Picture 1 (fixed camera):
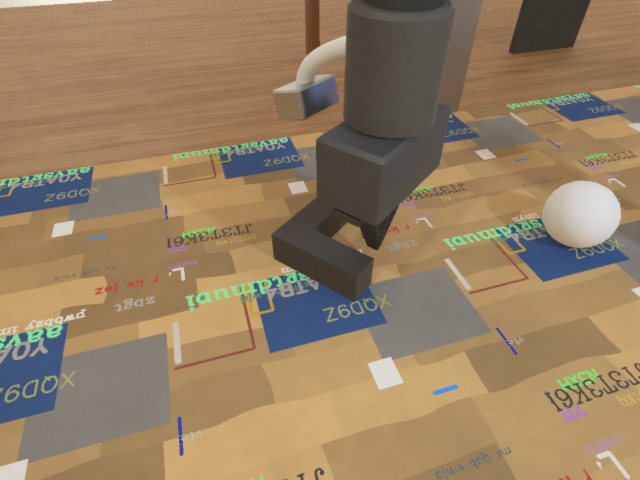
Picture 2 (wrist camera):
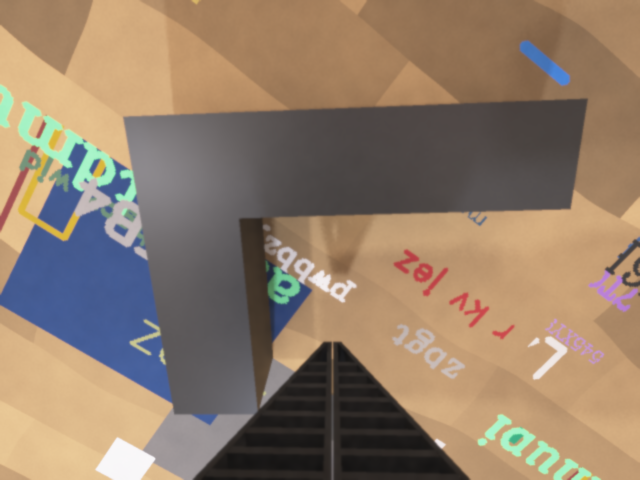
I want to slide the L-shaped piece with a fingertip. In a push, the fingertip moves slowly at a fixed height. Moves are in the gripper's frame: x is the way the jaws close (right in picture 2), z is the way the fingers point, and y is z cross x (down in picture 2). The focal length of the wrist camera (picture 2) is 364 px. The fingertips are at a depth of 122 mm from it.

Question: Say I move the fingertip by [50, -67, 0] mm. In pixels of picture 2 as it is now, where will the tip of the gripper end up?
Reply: [510, 146]

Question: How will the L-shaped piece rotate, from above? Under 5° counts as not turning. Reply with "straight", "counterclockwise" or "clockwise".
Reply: counterclockwise

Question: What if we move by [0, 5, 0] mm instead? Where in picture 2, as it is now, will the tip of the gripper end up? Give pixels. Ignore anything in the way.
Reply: [332, 368]

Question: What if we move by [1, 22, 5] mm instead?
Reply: [335, 398]
